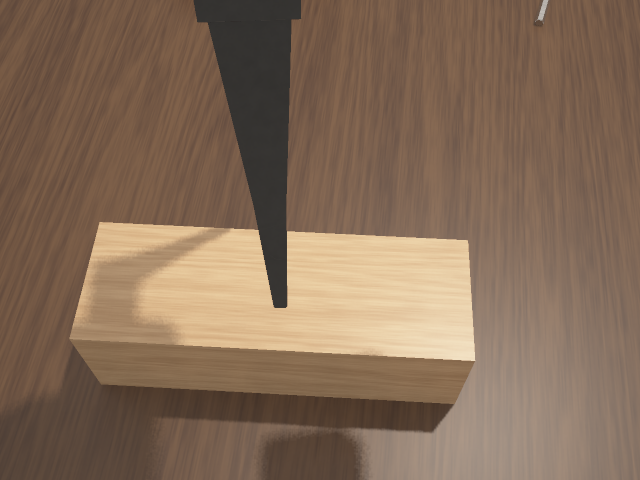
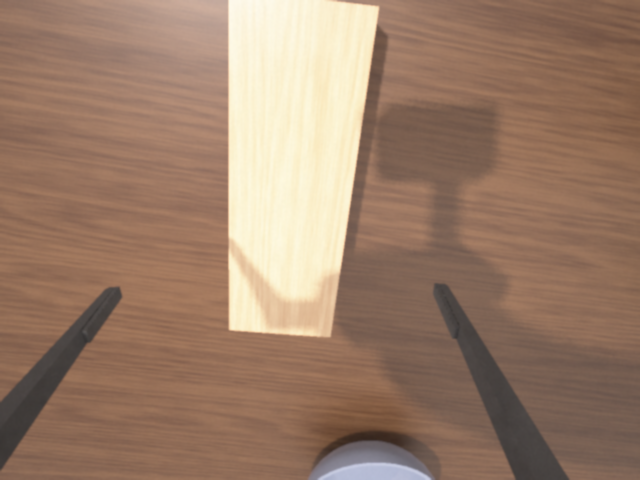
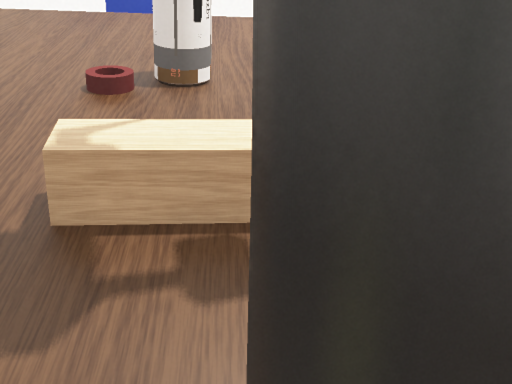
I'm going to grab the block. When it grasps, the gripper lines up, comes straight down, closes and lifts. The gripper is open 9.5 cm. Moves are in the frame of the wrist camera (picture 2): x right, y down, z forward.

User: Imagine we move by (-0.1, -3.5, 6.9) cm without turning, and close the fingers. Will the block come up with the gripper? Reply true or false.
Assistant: false

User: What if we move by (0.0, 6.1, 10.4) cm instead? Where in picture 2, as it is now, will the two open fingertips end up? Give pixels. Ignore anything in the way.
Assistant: (211, 377) and (381, 375)

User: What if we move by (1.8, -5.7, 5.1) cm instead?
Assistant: (220, 142) and (441, 140)

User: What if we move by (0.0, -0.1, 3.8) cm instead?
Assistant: (168, 275) and (406, 273)

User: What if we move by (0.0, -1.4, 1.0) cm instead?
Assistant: (136, 243) and (424, 241)
